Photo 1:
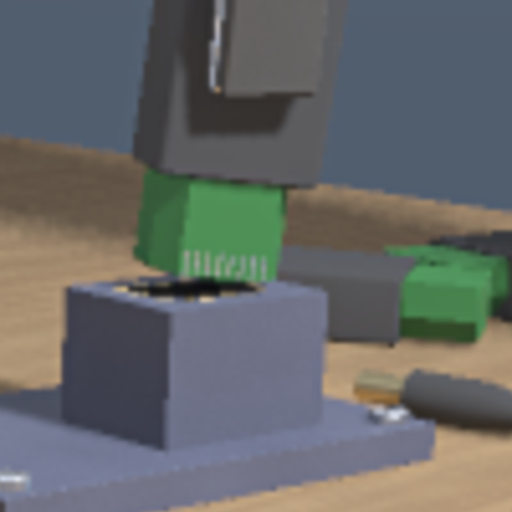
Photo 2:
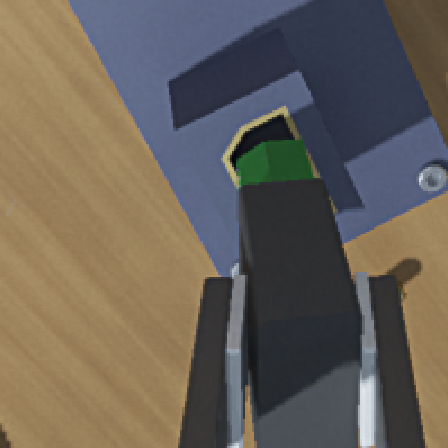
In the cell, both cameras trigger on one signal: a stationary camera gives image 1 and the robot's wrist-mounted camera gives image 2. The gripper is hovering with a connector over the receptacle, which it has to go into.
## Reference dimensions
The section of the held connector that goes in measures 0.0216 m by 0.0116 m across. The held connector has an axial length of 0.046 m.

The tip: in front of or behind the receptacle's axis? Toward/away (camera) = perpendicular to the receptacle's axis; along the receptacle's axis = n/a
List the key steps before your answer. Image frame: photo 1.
Photo 1: tip at (209, 271), receptacle at (197, 289)
Photo 2: tip at (270, 192), receptacle at (276, 177)
Let g be the gap along the axis, d the offset away from photo 1's camera, and s the offset to the right in photo 1
s ≈ 1.7 mm
In photo 1 it looks 2.8 mm out along the axis: 0.98 g + 0.17 d = 2.8
In photo 2 it looks -1.8 mm across the axis (right is positive): 0.8 d - 0.6 s = -1.8
Solving: g = 3.0 mm, d = -1.0 mm
=> in front
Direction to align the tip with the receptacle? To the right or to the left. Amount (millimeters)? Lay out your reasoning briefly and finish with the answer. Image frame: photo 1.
Tip at (209, 271), receptacle at (197, 289)
Gap along the axis ≈ 3.0 mm
Pushed straight in, it lands at (208, 290)
Its miss has a component of 10.7 px to the right
Scale that way ≈ 6.4 px/mm
Offset = 10.7 / 6.4 = 1.7 mm
=> left, 1.7 mm
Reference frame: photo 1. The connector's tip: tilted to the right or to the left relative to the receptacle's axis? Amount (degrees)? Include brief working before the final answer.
Tip at (209, 271)
20 mm back along its center line: (228, 144)
If it were straight, that would be at (215, 143)
The difference has a component of 13.5 px to the right
At about 6.49 px/mm, that's 13.5 / 6.49 = 2.1 mm
Its tail end leans asin(2.1 / 20) = 6° that way, so its tip points to the left
=> left, 6°
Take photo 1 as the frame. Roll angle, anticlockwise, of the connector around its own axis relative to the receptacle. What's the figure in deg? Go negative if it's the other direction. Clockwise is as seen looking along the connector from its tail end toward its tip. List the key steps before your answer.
Across its tip, its midline runs from (144, 266) to (272, 277)
Matched to the receptacle, that would run from (159, 272) to (257, 271)
So it's rolled about 23° clockwise
=> -23
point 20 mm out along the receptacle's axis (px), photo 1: (203, 161)
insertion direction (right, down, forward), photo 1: [-0.06, 0.96, 0.28]
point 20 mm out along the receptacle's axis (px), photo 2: (296, 238)
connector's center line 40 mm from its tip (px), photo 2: (303, 364)
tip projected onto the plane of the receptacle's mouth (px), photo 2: (267, 184)
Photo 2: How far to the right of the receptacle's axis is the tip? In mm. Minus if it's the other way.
-1.8
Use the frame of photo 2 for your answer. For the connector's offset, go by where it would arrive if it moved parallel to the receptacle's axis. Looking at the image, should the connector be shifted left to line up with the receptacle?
No
